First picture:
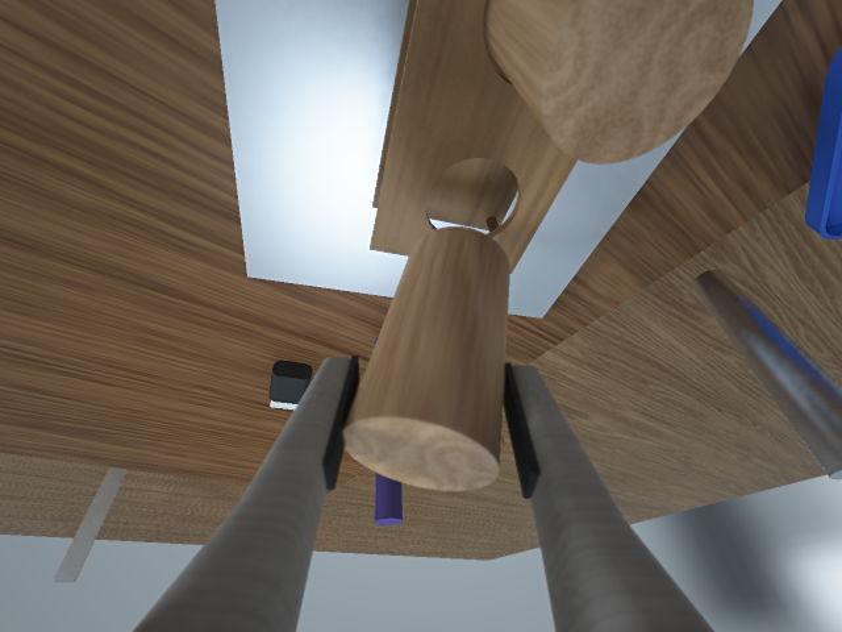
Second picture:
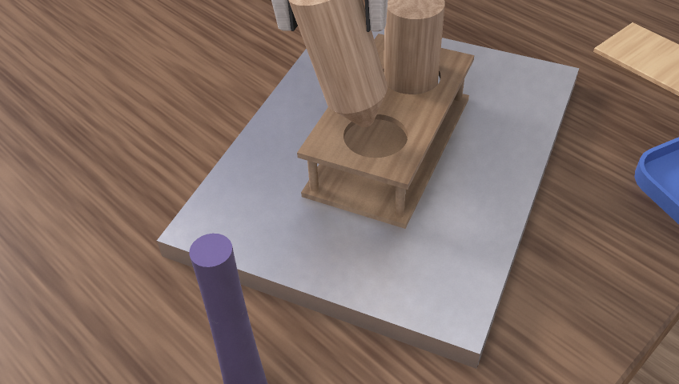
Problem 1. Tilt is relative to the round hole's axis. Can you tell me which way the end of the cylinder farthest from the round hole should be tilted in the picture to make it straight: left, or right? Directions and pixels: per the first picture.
Right

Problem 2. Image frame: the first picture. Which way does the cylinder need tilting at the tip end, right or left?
Left

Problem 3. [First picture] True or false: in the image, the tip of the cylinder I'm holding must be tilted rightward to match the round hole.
False

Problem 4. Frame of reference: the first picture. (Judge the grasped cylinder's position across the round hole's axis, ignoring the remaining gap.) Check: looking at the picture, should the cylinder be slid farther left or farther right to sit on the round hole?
Farther right

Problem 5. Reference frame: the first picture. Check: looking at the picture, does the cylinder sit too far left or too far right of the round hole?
Too far left

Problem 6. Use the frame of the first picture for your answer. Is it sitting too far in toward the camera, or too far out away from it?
Too far out away from it

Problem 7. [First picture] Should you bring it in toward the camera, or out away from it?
In toward the camera

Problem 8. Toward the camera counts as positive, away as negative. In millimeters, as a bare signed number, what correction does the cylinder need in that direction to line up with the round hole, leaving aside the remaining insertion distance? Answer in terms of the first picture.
2.9

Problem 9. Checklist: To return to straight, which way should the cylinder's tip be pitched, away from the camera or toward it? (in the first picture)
The tip should be pitched 7° toward the camera.

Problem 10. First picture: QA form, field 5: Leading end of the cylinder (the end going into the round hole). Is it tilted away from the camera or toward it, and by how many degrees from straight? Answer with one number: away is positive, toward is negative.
7°

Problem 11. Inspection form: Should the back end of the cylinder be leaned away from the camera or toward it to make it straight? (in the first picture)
The back end should be leaned 7° away from the camera.
